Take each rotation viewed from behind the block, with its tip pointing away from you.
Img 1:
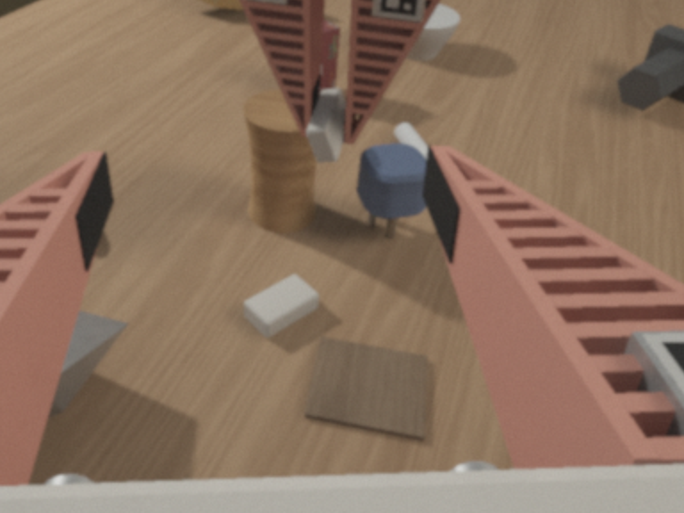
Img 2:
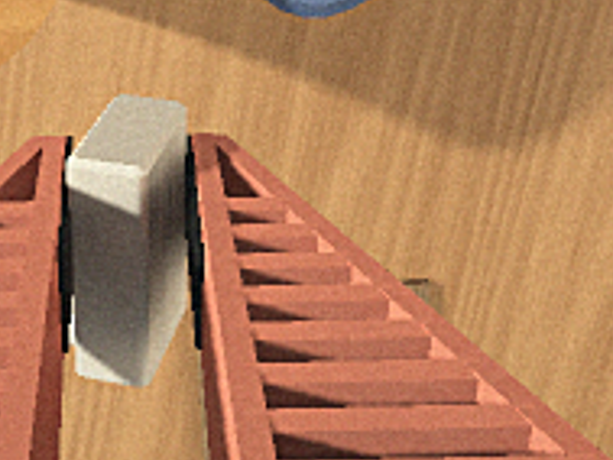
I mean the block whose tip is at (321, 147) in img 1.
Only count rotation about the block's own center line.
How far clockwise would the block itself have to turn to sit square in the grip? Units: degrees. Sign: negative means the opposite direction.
-19
